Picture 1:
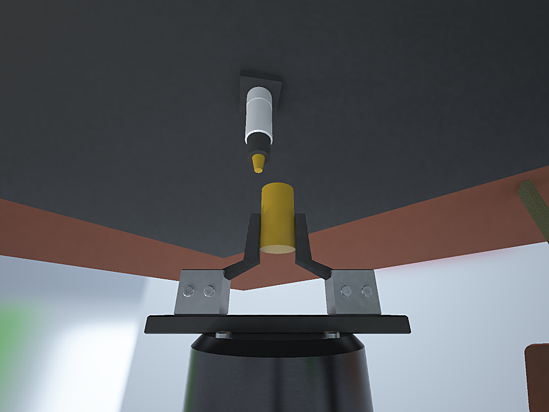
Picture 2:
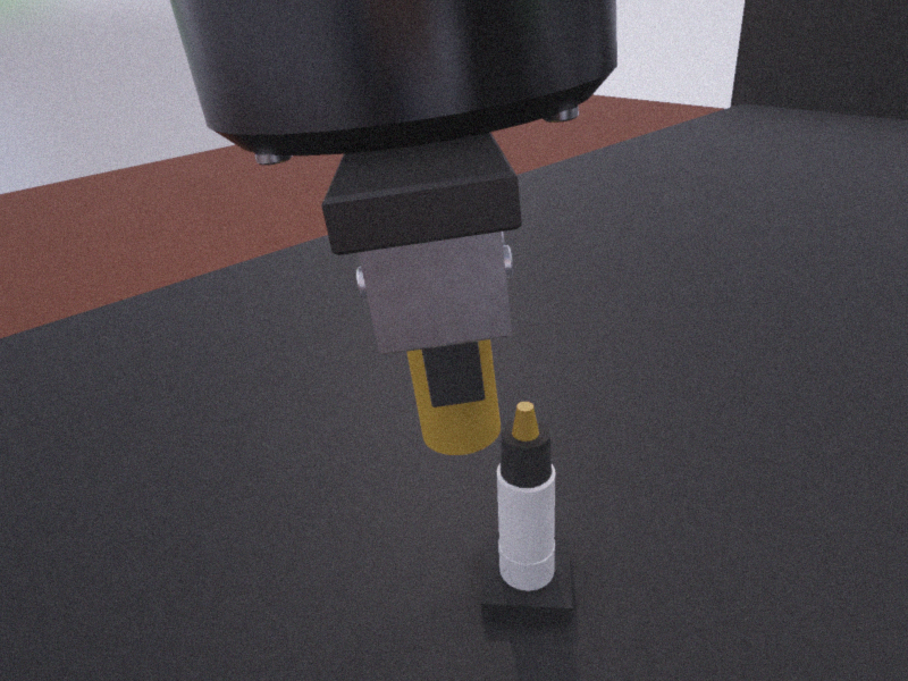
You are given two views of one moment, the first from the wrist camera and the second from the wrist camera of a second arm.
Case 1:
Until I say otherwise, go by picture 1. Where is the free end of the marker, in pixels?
(258, 170)
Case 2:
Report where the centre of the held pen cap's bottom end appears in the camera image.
(277, 190)
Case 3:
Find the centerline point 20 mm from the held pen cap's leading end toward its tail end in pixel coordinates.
(277, 226)
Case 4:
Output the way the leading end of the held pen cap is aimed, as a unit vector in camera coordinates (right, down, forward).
[0.00, -0.91, 0.41]
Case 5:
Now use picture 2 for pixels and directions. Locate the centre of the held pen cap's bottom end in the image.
(461, 431)
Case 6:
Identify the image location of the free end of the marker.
(525, 406)
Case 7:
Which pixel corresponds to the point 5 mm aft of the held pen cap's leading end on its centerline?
(458, 411)
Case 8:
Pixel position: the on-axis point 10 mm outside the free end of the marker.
(524, 367)
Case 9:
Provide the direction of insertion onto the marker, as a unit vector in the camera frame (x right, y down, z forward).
[0.06, 0.87, 0.48]
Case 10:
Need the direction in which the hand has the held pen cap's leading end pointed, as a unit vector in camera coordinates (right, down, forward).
[0.13, 0.88, 0.46]
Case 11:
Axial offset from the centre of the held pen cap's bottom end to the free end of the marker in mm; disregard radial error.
1.5 mm
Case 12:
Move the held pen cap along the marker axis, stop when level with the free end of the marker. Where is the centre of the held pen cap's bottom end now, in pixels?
(462, 436)
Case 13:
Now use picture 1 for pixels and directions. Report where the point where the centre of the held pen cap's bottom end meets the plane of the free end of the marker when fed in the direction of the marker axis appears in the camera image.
(277, 187)
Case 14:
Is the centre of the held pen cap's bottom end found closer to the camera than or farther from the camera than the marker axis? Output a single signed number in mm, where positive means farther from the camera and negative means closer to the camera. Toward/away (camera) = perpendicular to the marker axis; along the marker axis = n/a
14.3
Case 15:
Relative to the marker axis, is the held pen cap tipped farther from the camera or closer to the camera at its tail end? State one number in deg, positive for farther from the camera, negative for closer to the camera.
4
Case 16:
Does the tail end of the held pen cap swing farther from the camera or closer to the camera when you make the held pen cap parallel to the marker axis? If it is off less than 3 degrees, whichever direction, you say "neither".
Closer
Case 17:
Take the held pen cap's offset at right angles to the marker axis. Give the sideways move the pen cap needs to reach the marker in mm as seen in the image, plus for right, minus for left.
-9.2 mm
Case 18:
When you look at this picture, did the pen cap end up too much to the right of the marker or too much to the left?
right
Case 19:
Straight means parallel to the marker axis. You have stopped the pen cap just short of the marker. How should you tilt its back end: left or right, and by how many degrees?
Right, 2°
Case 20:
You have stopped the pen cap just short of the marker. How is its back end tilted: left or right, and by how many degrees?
Left, 2°
